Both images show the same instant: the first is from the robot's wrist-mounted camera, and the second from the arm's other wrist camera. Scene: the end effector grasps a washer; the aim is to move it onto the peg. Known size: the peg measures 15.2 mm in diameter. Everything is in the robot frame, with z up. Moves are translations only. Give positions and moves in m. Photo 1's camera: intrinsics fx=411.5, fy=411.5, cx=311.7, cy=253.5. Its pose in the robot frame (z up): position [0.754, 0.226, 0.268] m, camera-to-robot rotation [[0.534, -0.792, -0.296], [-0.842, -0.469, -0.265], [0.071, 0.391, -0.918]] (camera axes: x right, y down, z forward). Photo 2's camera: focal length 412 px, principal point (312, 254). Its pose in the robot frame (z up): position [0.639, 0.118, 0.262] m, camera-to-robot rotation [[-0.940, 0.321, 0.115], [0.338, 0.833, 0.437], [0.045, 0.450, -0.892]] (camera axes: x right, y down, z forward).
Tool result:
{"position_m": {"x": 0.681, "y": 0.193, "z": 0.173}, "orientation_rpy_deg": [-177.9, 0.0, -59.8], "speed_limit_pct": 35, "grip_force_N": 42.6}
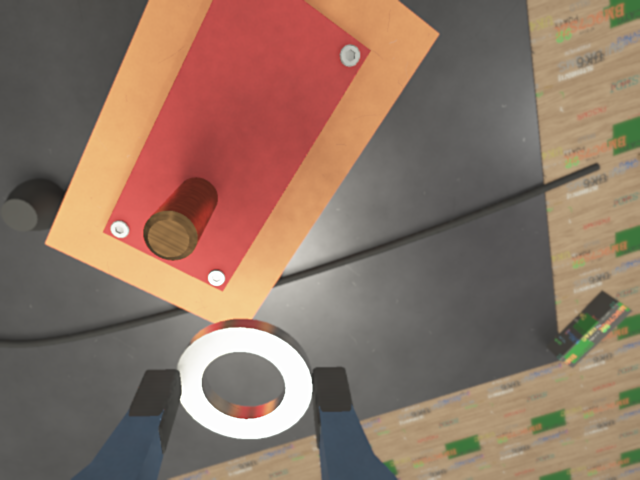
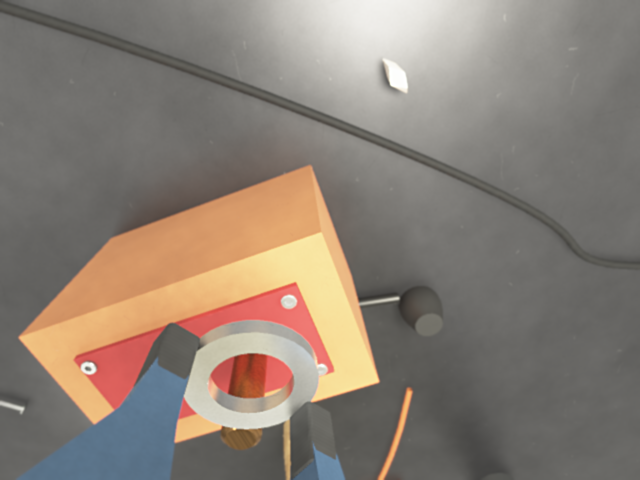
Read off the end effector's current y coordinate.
0.193

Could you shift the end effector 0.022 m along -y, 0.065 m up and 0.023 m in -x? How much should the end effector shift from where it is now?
{"x": -0.023, "y": -0.022, "z": 0.065}

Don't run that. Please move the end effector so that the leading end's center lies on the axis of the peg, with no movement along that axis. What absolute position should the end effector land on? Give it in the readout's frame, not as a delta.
{"x": 0.703, "y": 0.231, "z": 0.173}

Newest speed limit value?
35%
